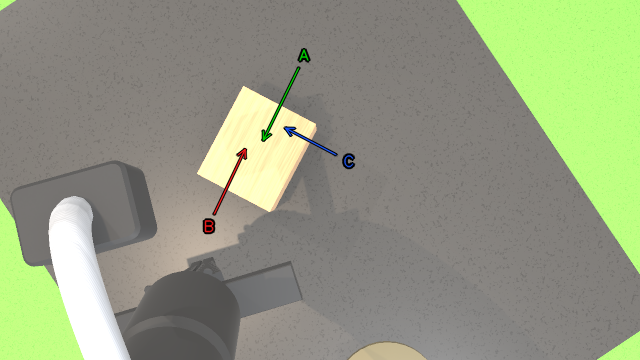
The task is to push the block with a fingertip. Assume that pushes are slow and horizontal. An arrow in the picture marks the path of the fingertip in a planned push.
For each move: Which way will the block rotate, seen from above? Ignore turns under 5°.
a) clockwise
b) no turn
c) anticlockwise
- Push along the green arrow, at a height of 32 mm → b
